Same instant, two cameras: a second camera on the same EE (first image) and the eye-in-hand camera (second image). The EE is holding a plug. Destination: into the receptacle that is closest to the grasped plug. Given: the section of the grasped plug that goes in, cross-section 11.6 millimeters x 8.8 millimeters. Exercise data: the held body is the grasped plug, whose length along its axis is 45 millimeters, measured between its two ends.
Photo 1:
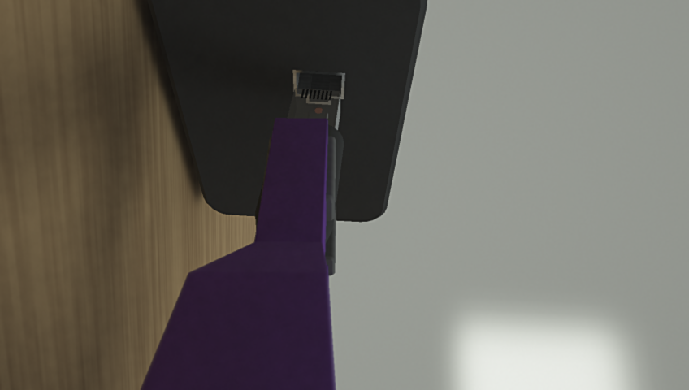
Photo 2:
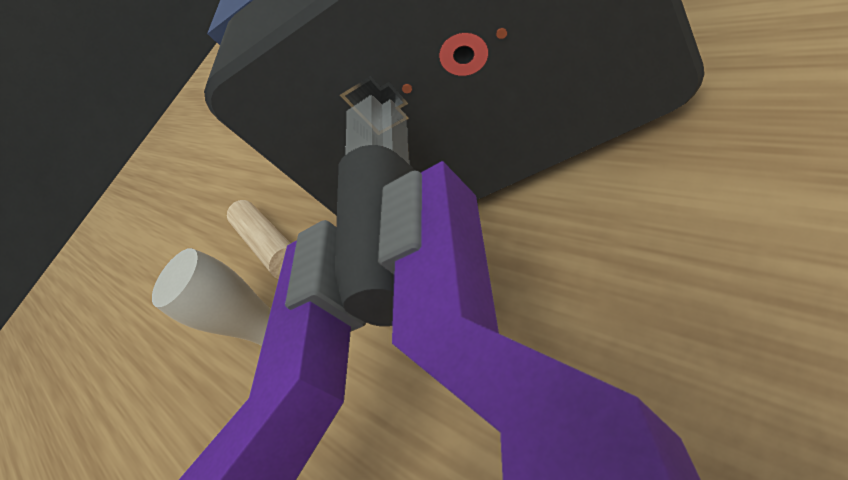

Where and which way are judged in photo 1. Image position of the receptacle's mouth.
(318, 84)
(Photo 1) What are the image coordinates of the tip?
(318, 99)
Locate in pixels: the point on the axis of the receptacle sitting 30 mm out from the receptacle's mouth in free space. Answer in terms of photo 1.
(310, 168)
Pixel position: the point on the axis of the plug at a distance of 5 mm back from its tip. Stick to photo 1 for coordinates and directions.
(315, 112)
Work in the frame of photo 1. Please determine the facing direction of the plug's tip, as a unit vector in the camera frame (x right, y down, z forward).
[0.09, -0.77, 0.63]
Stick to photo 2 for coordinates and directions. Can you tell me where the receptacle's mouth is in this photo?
(374, 106)
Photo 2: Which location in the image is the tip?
(377, 118)
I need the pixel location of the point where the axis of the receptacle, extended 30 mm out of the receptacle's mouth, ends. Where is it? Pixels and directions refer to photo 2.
(369, 212)
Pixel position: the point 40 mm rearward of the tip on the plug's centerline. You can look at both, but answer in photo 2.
(380, 282)
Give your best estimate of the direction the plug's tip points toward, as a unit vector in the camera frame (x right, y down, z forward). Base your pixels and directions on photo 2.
[-0.06, -0.81, 0.59]
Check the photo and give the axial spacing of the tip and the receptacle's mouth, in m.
0.005 m
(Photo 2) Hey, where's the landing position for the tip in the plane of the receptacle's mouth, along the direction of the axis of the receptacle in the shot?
(378, 104)
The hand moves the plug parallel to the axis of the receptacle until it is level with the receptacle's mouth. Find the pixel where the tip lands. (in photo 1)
(319, 87)
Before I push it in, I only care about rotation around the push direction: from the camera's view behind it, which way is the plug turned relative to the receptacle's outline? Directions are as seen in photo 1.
Counterclockwise
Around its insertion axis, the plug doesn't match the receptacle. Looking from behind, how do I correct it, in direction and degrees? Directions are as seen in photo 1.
Clockwise by 2°
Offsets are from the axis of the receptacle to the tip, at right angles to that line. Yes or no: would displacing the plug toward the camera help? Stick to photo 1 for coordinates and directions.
Yes
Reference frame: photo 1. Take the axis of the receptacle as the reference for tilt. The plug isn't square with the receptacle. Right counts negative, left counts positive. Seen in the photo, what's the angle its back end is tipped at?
3°
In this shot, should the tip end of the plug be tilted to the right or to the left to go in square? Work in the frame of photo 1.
It should be tilted to the left.
